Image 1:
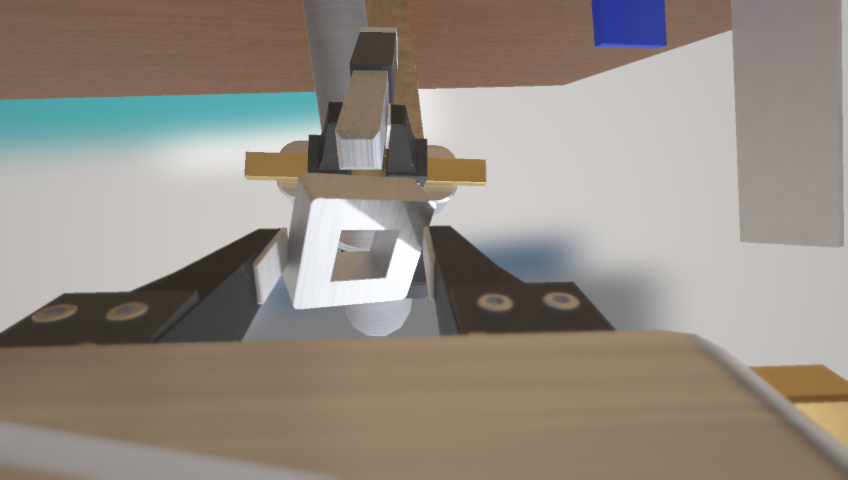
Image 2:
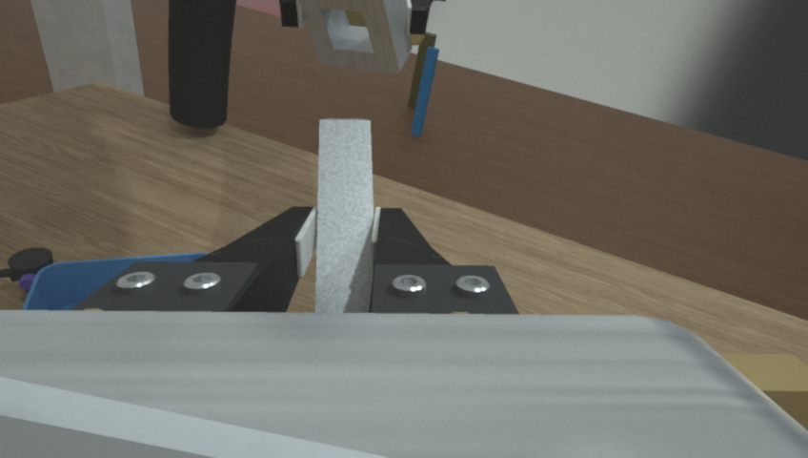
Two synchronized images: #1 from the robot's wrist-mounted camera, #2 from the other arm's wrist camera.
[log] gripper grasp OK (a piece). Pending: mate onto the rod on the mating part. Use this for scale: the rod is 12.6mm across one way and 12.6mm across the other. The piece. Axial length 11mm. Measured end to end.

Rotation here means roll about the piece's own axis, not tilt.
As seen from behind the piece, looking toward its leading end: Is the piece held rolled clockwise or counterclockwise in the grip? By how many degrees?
clockwise, 17 deg

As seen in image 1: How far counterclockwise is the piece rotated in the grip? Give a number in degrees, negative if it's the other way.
-17

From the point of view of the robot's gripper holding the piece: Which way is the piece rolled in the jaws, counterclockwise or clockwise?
clockwise
